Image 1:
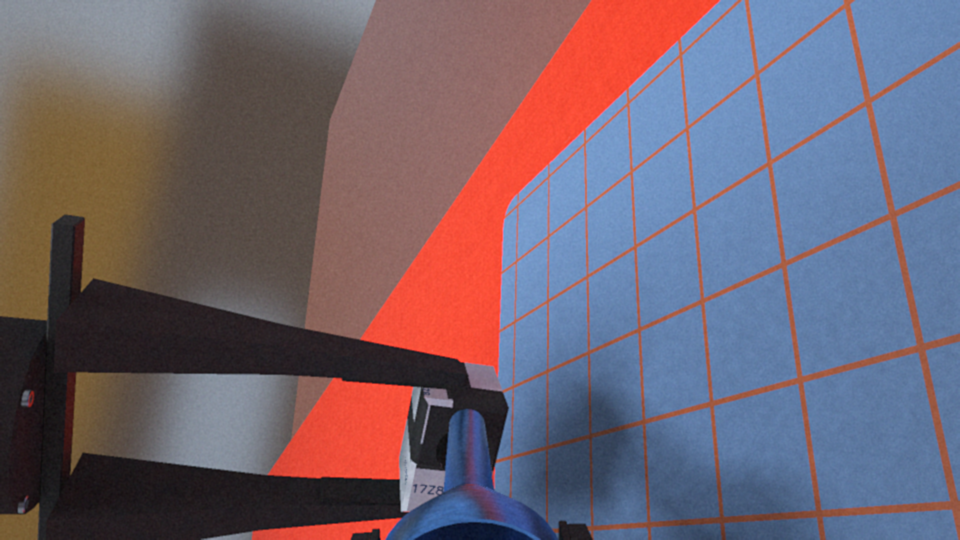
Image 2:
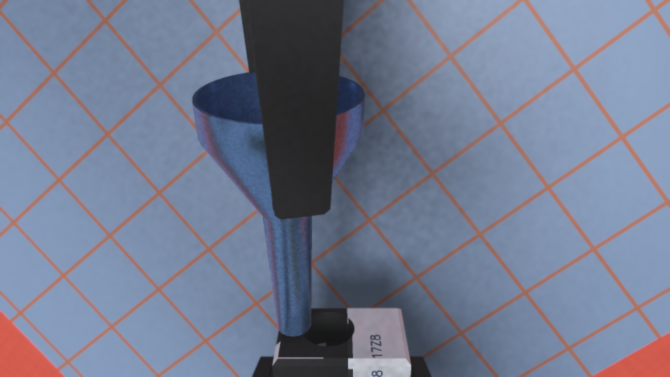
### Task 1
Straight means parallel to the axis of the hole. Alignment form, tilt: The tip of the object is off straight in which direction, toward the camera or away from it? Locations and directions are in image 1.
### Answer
The tip is off straight by 2.2° away from the camera.
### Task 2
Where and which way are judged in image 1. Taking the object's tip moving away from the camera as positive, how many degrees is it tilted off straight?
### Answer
2.2°
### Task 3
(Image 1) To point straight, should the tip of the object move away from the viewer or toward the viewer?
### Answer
toward
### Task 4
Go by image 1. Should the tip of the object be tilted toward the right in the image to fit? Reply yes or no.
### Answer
no
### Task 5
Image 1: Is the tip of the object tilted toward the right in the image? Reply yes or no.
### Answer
yes
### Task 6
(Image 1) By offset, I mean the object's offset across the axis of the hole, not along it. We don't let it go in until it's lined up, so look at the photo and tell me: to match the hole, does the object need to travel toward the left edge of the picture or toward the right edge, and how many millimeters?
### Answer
Toward the left edge, 3.5 mm
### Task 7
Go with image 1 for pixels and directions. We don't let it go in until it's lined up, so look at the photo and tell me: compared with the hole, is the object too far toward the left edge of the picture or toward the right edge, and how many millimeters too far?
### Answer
Toward the right edge, 3.5 mm
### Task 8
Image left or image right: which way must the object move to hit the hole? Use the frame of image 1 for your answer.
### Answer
Image left
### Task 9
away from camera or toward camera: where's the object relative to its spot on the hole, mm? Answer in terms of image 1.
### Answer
toward camera, 11.3 mm
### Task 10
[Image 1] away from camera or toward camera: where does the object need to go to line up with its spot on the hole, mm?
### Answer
away from camera, 11.3 mm
